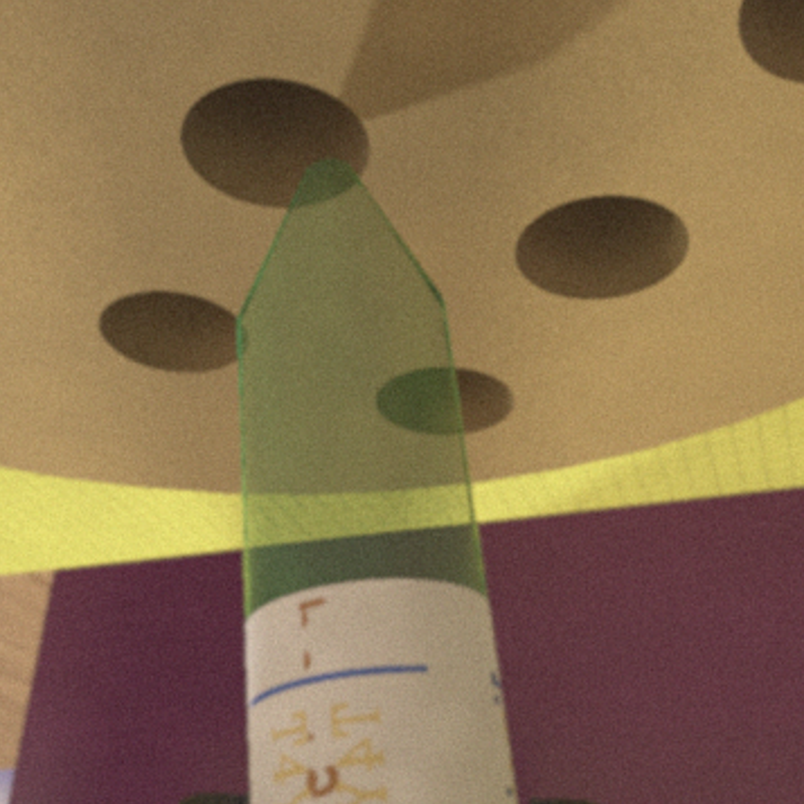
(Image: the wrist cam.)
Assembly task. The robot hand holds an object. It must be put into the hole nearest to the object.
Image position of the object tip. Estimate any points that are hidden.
(329, 174)
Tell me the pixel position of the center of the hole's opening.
(275, 147)
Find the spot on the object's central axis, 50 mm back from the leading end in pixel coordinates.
(359, 523)
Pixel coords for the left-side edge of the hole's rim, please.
(180, 138)
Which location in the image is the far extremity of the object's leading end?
(327, 189)
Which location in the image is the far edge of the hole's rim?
(271, 207)
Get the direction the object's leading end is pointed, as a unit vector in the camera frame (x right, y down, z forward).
[-0.08, -0.86, 0.51]
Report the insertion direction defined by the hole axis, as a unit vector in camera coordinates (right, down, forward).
[0.04, -0.84, 0.54]
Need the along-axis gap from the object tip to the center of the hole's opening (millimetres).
7.3 mm
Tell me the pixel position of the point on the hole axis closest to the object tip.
(271, 187)
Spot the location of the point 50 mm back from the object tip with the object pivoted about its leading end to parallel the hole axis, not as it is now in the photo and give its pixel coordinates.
(304, 518)
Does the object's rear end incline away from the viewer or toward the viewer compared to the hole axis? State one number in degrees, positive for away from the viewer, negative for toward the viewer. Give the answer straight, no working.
1
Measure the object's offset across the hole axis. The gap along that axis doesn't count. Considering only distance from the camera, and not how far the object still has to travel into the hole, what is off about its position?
It is too close to the camera
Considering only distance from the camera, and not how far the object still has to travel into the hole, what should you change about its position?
Move it farther from the camera
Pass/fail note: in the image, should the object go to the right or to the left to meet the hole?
To the left
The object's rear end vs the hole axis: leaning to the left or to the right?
right
